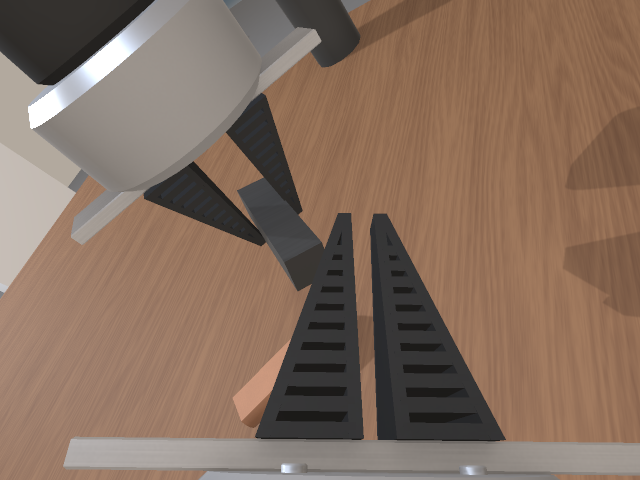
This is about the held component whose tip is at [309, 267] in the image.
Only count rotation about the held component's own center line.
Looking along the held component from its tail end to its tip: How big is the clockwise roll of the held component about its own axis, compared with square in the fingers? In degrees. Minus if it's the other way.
-15.8
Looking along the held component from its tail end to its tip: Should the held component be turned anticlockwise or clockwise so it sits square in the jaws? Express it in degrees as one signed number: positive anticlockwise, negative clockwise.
-15.8
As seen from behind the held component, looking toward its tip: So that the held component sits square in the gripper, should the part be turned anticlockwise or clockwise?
clockwise
